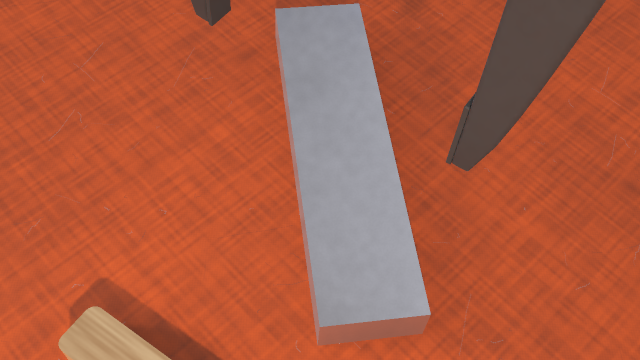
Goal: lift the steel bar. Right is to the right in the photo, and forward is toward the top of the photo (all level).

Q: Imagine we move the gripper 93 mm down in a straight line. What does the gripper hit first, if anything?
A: The steel bar
